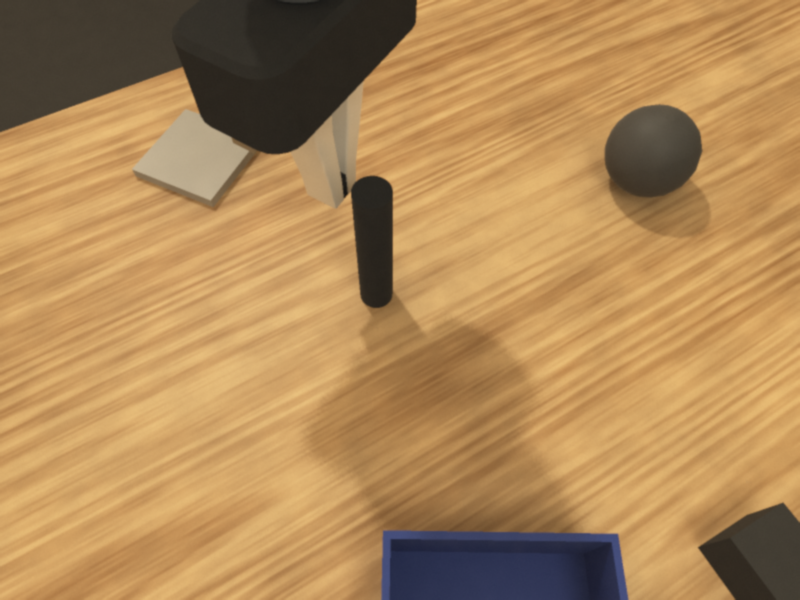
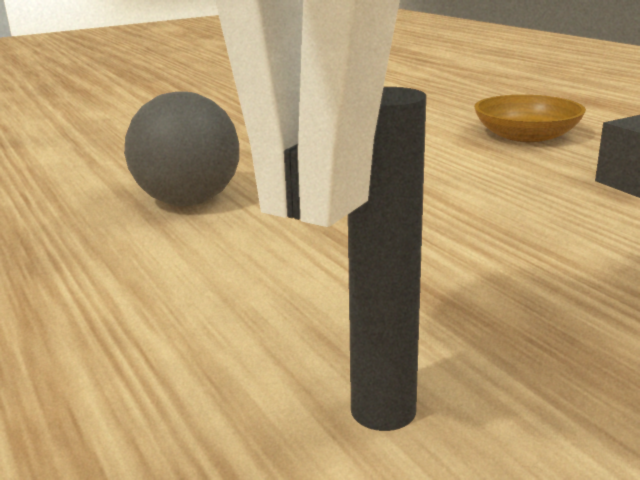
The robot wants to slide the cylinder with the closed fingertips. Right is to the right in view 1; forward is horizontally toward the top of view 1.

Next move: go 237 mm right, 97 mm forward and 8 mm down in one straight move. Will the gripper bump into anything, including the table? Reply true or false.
false
